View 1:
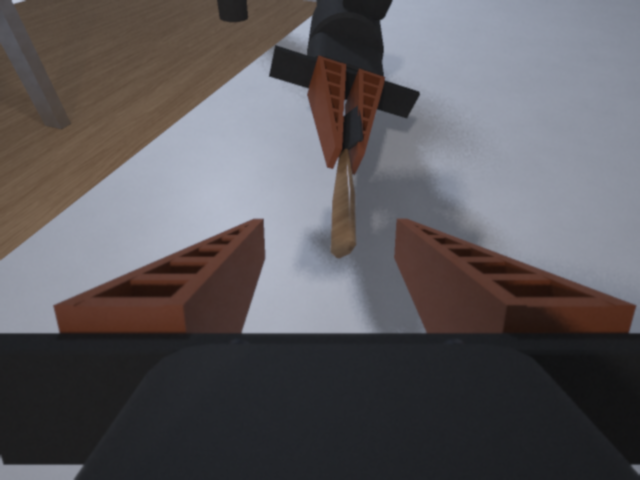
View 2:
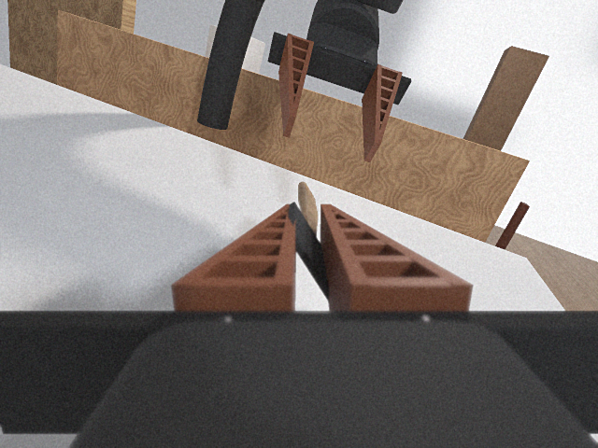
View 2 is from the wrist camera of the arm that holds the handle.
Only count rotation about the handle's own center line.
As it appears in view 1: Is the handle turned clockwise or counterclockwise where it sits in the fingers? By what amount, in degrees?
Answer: clockwise, 31°
